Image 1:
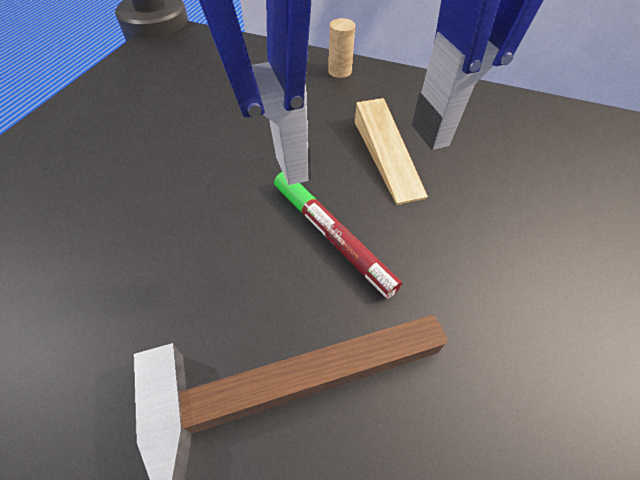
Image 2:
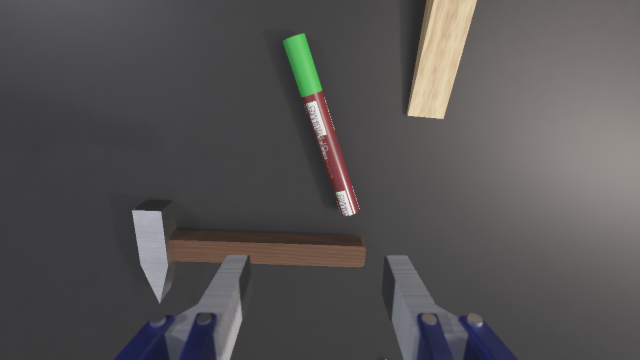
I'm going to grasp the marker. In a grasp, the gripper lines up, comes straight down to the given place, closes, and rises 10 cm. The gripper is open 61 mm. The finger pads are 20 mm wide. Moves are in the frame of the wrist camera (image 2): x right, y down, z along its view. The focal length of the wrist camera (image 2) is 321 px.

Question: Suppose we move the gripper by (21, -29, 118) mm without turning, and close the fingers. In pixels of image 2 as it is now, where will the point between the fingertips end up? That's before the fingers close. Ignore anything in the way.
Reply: (343, 197)

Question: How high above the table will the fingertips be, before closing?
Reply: 6 mm

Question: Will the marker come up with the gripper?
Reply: Yes.

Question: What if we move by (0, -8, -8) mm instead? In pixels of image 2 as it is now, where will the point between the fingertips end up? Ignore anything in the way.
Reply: (317, 261)

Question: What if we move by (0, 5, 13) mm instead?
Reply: (318, 275)
